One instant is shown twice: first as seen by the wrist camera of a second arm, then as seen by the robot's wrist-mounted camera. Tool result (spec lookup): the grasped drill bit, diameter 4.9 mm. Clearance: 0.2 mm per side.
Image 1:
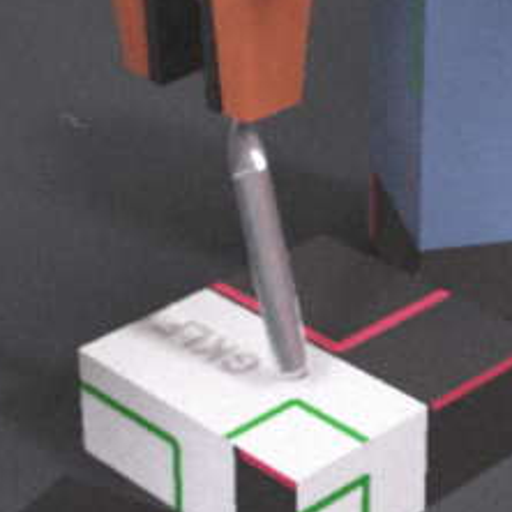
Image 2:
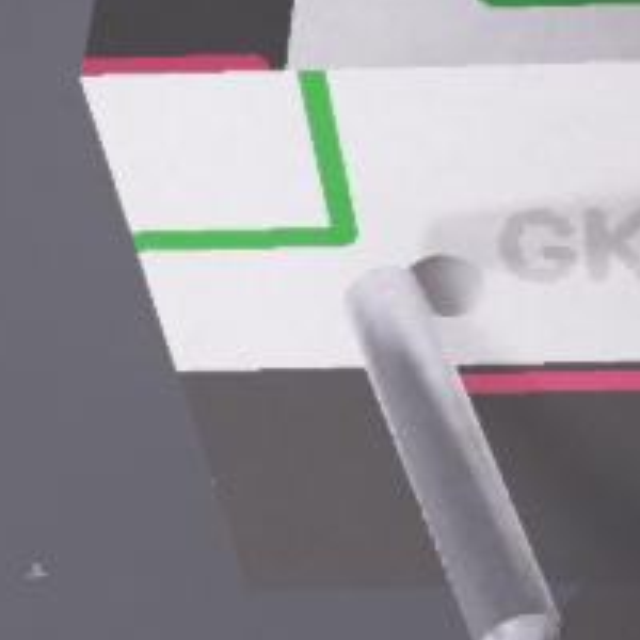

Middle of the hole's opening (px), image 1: (288, 371)
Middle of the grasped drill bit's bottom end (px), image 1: (292, 370)
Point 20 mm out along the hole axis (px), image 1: (287, 238)
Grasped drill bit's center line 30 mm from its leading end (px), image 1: (244, 147)
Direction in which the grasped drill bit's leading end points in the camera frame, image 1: [0.21, 0.97, 0.13]
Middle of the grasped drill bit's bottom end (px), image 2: (379, 290)
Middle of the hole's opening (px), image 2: (445, 286)
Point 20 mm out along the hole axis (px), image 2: (429, 544)
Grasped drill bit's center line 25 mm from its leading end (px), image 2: (512, 619)
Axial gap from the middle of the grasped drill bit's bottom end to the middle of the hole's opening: 2.9 mm
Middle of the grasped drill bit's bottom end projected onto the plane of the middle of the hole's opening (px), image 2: (382, 255)
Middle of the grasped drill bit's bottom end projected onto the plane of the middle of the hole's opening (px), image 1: (292, 390)

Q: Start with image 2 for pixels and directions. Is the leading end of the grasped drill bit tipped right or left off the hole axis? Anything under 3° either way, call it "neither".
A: Left

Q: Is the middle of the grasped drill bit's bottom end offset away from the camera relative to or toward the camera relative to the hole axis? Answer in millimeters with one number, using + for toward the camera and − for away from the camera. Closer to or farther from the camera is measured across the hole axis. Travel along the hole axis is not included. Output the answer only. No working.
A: 2.0

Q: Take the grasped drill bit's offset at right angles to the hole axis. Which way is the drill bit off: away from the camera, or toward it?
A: toward
